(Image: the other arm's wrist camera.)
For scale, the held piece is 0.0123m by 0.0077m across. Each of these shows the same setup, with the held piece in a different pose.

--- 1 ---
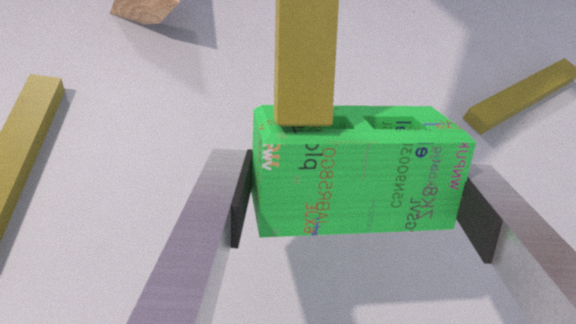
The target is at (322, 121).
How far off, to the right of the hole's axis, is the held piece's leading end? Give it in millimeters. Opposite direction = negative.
-4.9
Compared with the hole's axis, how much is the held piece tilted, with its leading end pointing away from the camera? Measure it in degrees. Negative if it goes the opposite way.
-9
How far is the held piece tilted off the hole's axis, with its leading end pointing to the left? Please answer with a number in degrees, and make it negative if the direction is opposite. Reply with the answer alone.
-3
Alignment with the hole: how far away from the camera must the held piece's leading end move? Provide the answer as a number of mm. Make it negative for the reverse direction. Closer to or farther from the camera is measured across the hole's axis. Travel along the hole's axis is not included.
7.0
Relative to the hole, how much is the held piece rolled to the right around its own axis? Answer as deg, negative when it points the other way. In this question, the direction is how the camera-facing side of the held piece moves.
-2
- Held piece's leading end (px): (302, 122)
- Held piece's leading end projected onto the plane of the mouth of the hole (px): (301, 130)

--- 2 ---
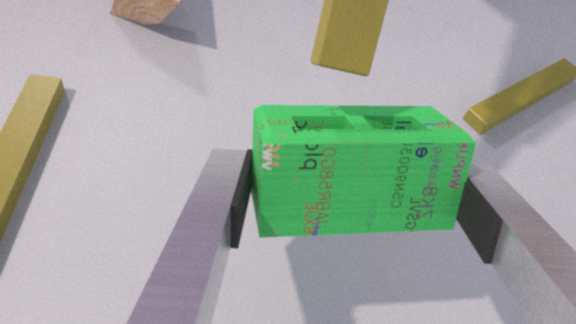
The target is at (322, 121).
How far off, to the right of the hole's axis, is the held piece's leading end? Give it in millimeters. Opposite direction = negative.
2.4
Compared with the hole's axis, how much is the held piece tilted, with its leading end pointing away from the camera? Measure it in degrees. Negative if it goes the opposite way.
-13
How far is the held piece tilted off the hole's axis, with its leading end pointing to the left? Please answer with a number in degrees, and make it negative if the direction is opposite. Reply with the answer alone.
8
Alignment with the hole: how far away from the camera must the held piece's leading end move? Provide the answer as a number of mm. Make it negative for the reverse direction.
-0.7
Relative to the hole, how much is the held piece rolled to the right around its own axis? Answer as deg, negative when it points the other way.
1
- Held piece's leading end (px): (338, 70)
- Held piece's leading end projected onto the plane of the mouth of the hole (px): (332, 121)

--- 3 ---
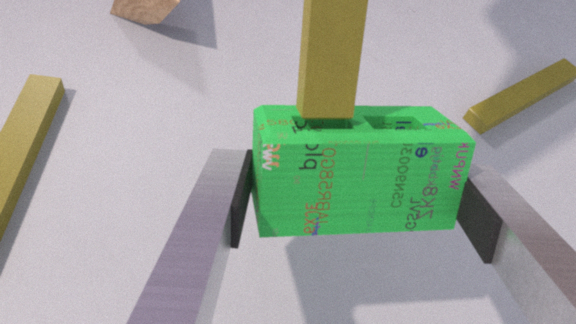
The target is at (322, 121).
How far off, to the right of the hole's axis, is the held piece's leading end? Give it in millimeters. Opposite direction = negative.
0.0
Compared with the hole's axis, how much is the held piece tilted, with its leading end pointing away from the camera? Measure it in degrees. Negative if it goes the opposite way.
0
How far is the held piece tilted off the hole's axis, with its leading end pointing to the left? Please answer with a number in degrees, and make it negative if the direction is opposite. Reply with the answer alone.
0
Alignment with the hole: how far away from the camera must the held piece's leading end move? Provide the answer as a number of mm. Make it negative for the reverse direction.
0.0
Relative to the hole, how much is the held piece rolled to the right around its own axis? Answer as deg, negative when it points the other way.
0
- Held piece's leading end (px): (323, 114)
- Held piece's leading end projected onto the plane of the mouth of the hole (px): (322, 121)

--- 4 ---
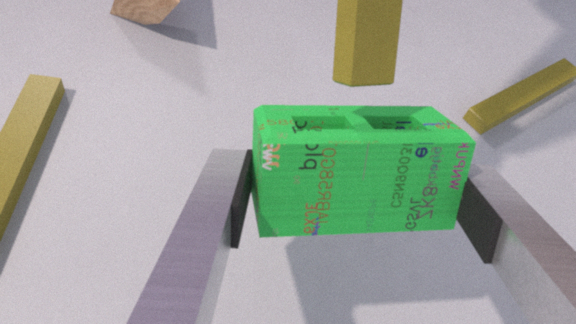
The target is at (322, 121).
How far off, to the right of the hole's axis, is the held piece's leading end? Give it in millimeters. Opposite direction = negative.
8.4
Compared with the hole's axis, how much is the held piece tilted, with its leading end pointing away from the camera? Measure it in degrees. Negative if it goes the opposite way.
-6
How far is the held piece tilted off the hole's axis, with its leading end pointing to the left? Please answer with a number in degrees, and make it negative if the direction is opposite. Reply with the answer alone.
-2
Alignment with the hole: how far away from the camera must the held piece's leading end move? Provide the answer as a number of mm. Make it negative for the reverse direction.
-2.6
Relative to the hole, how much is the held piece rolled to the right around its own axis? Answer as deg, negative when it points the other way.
18
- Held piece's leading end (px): (362, 83)
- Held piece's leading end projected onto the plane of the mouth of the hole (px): (357, 122)

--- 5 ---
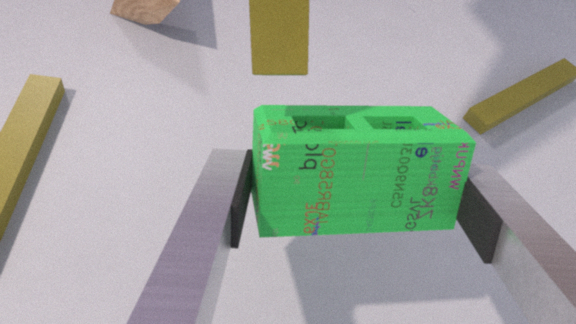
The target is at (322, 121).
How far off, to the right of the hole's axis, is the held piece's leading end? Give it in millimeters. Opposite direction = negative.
-10.8
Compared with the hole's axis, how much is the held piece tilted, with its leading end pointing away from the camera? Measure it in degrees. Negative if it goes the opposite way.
5
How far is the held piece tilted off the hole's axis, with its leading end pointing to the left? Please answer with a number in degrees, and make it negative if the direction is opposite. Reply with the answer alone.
-3
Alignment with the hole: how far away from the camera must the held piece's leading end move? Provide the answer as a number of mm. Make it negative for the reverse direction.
2.6
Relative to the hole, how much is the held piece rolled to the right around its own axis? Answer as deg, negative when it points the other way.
-10
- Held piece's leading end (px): (280, 70)
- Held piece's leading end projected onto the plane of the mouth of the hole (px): (277, 122)

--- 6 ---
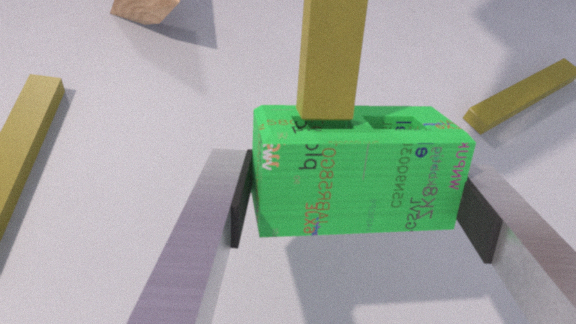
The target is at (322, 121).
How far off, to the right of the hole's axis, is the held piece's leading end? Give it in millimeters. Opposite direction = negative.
0.0
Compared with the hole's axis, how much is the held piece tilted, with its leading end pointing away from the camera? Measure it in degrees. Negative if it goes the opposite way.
0
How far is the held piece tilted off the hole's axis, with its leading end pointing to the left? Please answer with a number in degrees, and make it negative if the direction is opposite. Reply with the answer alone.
0
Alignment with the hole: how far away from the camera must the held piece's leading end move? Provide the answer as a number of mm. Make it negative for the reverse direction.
0.0
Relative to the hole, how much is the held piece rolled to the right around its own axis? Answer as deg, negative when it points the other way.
0
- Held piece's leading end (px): (323, 115)
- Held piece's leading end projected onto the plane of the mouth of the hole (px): (322, 121)

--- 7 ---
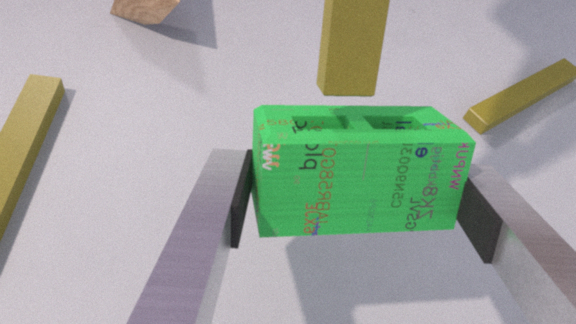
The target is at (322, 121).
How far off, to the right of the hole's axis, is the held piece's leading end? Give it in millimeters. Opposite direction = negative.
4.4
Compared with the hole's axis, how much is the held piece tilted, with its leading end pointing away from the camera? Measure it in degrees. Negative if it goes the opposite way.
2
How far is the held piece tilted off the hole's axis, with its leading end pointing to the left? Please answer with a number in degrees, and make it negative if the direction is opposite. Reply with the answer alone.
1
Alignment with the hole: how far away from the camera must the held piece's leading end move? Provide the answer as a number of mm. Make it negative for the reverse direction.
-1.5
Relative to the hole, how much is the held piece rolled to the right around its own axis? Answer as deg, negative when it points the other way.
-1
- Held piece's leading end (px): (344, 91)
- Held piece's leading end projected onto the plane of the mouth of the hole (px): (340, 121)
